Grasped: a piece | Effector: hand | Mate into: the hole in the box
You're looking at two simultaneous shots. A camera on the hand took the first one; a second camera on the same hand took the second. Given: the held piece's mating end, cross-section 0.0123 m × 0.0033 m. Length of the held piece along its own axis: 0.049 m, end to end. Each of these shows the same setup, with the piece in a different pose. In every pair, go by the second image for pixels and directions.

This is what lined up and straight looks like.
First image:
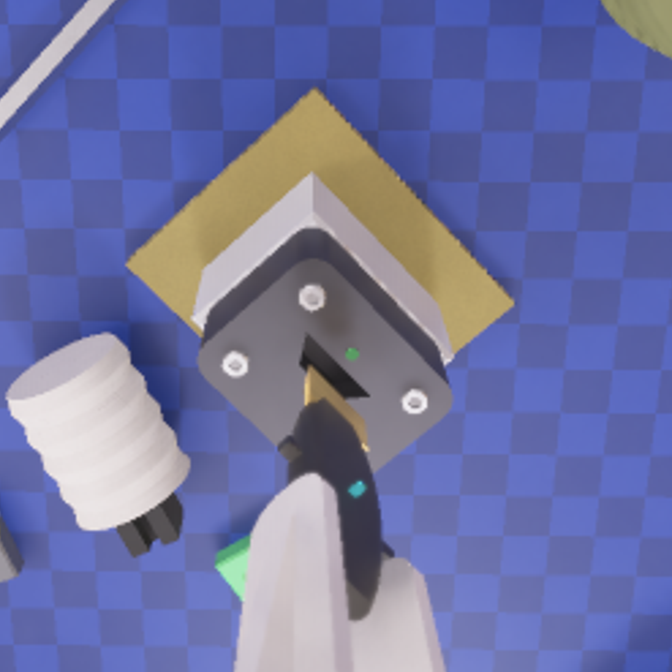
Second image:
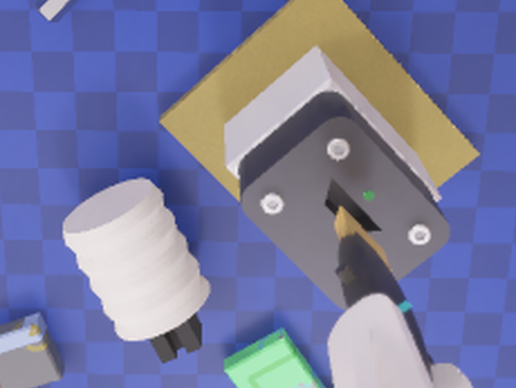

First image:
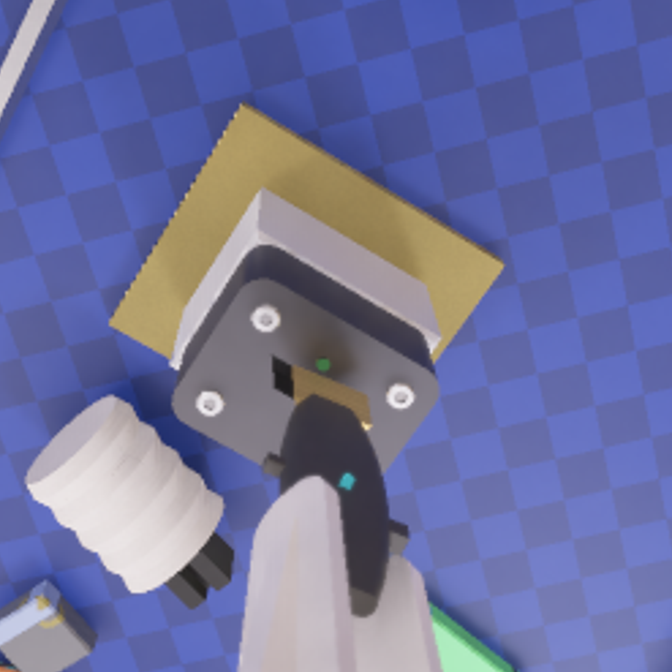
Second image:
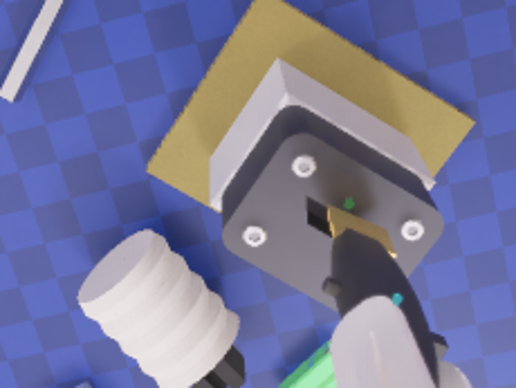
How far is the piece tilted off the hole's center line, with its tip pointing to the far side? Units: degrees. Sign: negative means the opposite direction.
-2.7
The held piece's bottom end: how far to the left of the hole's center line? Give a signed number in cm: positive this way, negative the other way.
-0.34
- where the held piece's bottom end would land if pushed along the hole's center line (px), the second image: (349, 216)
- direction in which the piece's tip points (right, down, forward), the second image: [0.00, -0.38, 0.92]
